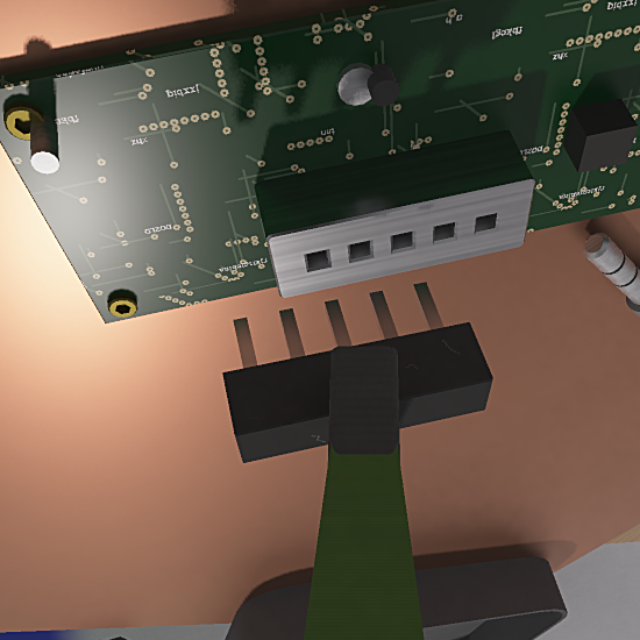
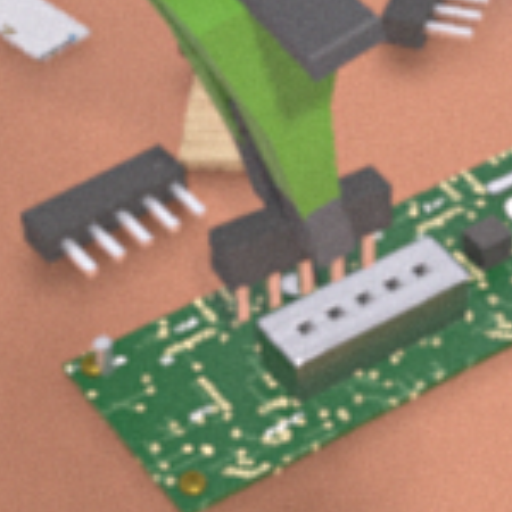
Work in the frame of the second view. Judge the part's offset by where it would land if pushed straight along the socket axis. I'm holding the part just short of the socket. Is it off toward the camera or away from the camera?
It's off toward the camera.

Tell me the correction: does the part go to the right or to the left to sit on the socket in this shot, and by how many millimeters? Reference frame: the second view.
To the right, 13.5 millimeters

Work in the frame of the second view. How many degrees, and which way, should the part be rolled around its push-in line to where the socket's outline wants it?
3° counterclockwise.

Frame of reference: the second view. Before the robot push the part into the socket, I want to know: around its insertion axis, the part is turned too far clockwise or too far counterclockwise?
Too far clockwise

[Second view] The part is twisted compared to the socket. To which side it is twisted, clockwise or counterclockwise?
Clockwise
